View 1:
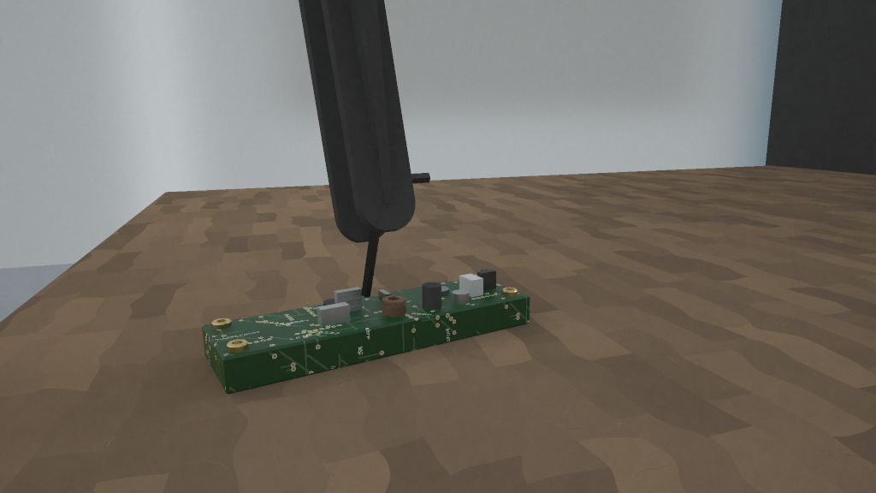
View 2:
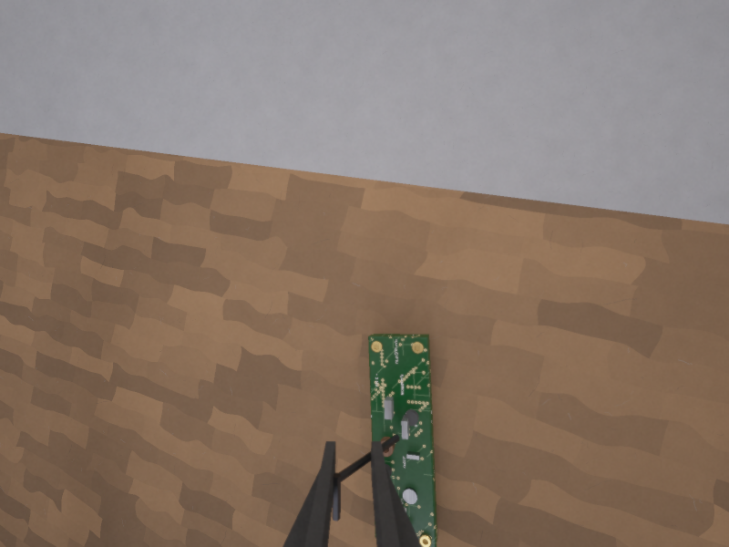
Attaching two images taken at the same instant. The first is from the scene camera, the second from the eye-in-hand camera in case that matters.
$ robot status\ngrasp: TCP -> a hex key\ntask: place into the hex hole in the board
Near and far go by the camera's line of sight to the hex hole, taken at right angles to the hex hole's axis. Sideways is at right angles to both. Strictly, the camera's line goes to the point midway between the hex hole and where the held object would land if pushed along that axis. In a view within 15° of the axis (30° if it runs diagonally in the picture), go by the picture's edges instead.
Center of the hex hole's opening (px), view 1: (393, 298)
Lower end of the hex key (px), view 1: (365, 294)
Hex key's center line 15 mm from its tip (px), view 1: (370, 260)
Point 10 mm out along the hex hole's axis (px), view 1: (392, 270)
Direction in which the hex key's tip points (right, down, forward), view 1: [-0.18, 0.83, 0.54]
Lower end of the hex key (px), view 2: (397, 437)
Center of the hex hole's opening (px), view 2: (385, 449)
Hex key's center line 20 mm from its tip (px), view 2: (374, 453)
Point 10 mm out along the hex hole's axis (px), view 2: (381, 459)
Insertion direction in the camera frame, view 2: [0.29, 0.03, 0.96]
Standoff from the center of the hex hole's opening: 0.7 mm
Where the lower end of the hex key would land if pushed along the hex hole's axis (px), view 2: (397, 436)
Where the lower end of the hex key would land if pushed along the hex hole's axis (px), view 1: (366, 296)
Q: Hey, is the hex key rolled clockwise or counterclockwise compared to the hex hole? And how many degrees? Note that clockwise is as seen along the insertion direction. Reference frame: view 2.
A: Can't tell exactly from this view: probably between 12° clockwise and 21° counterclockwise. I'd look again from closer, or from another side.
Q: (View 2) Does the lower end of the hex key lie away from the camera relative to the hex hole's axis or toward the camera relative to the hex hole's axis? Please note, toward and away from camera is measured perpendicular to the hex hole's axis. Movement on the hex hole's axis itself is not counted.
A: Toward
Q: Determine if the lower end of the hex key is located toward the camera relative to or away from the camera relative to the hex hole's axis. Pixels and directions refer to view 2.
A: Toward
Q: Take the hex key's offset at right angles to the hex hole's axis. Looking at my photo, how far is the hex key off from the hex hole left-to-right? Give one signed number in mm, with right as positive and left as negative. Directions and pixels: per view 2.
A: +3.6 mm
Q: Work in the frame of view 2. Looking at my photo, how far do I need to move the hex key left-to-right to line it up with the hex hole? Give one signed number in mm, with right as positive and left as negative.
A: -3.6 mm
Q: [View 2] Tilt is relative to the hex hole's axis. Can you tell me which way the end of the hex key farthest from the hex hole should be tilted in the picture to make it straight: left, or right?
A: Right
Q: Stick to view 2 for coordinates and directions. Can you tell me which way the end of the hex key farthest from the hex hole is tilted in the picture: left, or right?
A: Left
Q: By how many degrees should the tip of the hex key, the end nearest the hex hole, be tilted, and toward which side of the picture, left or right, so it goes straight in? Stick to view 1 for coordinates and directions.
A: 9° to the right
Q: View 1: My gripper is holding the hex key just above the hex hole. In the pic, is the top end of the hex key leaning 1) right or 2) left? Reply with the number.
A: 1
